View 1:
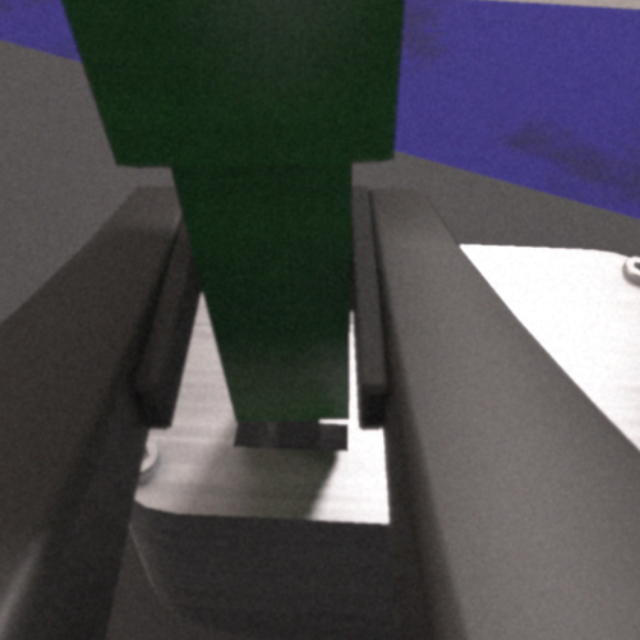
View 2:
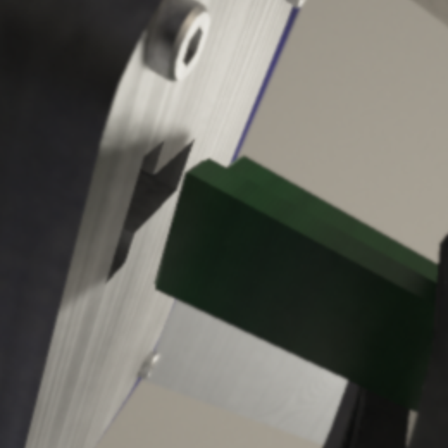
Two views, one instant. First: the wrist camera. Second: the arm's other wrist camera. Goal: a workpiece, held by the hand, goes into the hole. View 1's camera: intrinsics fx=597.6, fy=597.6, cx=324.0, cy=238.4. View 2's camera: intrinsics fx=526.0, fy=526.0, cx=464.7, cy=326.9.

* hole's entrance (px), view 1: (295, 401)
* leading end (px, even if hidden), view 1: (294, 373)
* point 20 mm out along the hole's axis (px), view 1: (292, 280)
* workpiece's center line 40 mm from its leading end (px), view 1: (262, 76)
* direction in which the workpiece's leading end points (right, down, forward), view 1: [0.03, 0.71, 0.70]
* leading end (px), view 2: (202, 202)
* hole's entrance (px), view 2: (158, 191)
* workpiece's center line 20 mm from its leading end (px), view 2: (391, 301)
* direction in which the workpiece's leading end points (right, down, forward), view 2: [-0.85, -0.46, -0.26]
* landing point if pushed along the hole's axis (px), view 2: (165, 184)
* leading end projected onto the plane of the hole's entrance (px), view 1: (295, 391)

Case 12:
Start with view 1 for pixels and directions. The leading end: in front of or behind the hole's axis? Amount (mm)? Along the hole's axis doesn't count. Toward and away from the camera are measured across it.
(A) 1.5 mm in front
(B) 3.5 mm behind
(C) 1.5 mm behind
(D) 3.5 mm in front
C

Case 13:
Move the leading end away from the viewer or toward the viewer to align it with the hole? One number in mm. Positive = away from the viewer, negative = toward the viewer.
-1.5

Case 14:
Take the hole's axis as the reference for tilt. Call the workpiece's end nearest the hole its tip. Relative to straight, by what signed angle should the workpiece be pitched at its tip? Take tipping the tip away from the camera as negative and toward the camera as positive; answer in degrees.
+6°

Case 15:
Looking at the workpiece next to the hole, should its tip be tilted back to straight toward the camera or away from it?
Its tip should be tilted back toward the camera.

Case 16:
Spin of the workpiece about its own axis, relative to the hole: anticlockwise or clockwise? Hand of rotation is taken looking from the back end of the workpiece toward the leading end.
anticlockwise

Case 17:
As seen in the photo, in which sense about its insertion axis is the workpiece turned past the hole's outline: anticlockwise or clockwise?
anticlockwise

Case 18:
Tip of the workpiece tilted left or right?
Right

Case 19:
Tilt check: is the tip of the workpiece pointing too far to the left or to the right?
right
